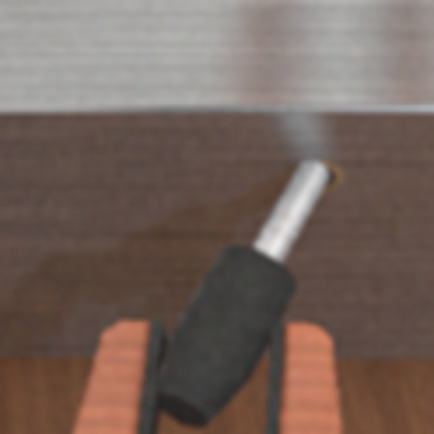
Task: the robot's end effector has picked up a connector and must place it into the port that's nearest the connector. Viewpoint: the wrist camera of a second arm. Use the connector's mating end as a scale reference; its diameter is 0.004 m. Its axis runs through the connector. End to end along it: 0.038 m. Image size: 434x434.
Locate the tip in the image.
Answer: (316, 167)

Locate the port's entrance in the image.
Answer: (318, 176)

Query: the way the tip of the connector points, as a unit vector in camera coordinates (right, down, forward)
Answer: [0.40, -0.71, 0.58]

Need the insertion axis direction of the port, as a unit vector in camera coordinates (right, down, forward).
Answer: [0.01, -0.78, 0.62]

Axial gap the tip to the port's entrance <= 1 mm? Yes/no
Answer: Yes

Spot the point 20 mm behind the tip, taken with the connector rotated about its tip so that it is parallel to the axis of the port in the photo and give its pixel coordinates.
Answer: (315, 298)

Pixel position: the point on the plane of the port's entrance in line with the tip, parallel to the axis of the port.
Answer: (316, 163)

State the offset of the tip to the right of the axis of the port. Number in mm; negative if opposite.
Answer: 0

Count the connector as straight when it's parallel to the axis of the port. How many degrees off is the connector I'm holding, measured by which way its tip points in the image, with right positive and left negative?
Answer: 23.3°

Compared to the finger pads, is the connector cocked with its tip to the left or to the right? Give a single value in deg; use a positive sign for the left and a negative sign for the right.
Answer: -22.2

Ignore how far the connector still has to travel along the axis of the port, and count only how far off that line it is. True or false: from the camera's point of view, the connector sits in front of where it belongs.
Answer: True

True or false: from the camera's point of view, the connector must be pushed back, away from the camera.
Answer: True
